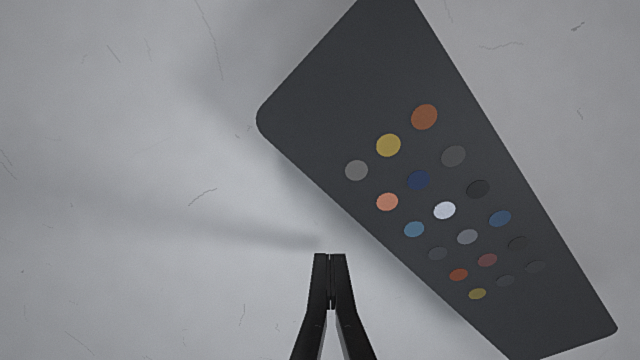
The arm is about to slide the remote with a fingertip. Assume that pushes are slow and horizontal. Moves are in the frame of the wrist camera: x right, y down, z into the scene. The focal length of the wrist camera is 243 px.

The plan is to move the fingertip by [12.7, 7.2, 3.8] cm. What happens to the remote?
It slides along with almost no turn.

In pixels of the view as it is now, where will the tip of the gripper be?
[533, 356]

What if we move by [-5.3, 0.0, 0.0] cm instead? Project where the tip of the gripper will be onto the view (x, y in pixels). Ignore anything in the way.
[213, 260]

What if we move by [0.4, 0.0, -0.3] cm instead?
[339, 263]
